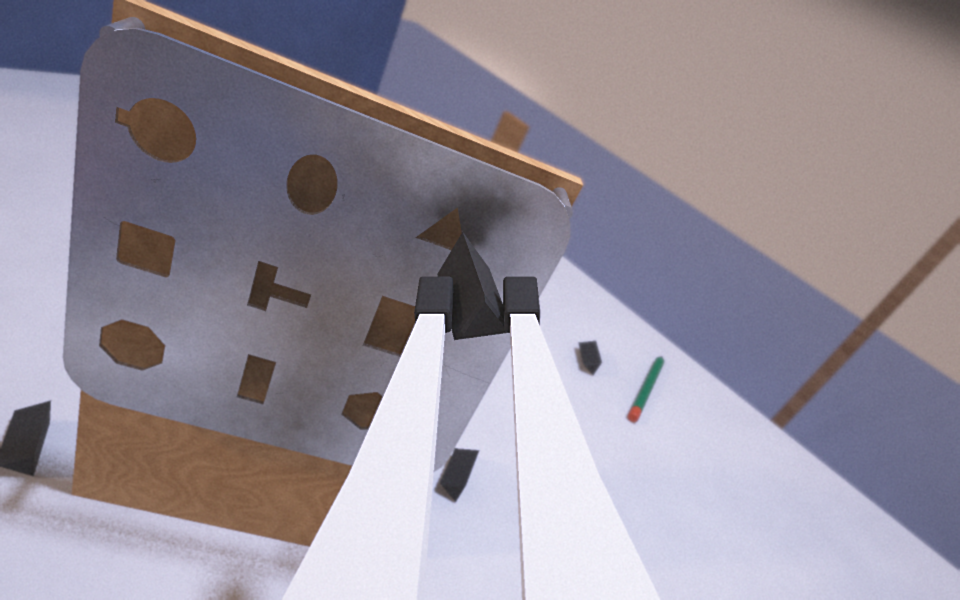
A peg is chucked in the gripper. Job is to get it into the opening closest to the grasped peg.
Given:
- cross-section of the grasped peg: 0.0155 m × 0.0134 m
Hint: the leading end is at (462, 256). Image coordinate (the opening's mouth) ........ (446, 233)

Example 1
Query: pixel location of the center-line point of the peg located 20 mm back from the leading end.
(476, 297)
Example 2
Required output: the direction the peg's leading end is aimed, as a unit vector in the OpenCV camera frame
[-0.21, -0.59, 0.78]
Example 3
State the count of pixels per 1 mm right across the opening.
3.4
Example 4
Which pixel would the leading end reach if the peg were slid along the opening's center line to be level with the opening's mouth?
(462, 245)
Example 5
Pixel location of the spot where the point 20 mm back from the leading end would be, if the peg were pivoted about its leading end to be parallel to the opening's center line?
(462, 294)
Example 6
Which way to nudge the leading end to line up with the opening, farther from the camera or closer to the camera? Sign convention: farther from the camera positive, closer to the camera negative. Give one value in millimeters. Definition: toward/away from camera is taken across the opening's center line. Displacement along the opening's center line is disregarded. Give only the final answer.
-3.6
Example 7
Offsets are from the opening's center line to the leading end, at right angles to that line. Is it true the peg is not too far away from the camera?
No
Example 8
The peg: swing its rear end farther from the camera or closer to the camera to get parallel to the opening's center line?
closer
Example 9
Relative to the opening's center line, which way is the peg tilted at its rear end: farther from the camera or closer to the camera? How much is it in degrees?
3° farther
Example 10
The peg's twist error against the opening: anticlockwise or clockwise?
The twist error is anticlockwise.
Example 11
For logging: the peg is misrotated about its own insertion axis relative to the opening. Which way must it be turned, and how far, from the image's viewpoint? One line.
clockwise 23 degrees
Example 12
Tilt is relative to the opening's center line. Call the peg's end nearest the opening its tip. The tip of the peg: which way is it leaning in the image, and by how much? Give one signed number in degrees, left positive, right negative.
11°
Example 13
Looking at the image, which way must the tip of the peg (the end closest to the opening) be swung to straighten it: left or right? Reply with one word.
right
